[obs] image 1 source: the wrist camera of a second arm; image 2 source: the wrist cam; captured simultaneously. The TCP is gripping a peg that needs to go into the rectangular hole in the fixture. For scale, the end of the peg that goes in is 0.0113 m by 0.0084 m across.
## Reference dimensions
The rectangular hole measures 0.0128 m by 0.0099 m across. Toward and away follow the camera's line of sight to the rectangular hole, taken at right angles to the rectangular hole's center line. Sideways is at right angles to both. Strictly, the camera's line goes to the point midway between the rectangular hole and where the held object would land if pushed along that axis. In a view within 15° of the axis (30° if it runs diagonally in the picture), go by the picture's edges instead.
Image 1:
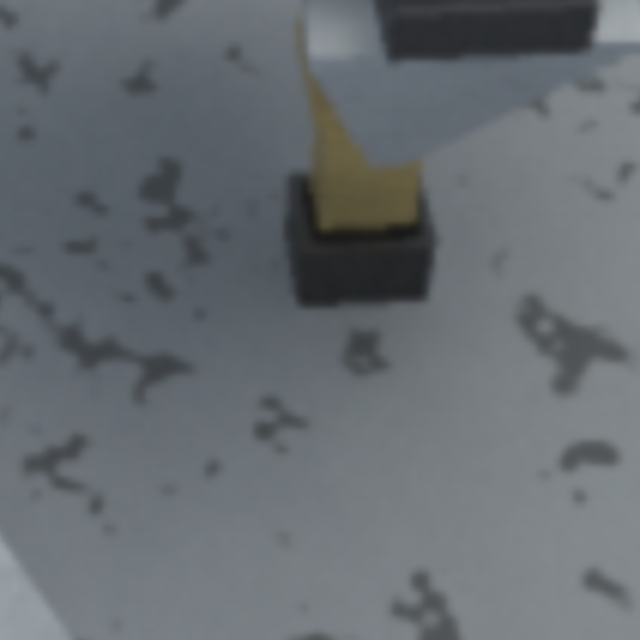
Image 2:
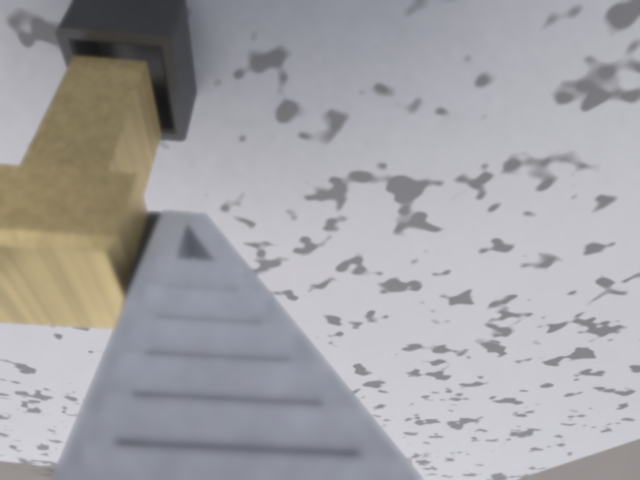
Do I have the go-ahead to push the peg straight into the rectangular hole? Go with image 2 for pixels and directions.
Yes. It's lined up and straight, so push it straight in.
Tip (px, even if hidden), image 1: (361, 202)
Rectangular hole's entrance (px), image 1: (361, 209)
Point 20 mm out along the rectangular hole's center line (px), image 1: (375, 86)
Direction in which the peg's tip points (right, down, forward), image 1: [-0.02, 0.71, 0.71]
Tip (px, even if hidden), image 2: (121, 96)
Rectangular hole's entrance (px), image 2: (126, 90)
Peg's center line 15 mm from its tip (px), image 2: (88, 184)
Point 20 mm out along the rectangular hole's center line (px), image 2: (83, 210)
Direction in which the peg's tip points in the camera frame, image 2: [0.02, -0.80, 0.60]
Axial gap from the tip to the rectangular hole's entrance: 1 mm
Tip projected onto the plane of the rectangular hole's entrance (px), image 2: (123, 88)
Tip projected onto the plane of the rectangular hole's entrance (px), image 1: (360, 210)
